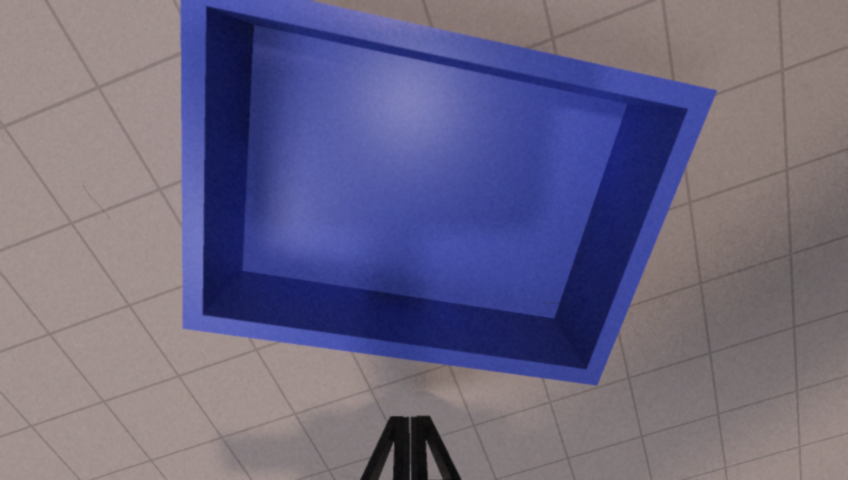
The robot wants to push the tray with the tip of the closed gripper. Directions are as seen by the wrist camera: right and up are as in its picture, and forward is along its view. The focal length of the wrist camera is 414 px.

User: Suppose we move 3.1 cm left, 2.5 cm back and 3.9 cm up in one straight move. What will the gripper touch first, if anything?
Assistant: The tray
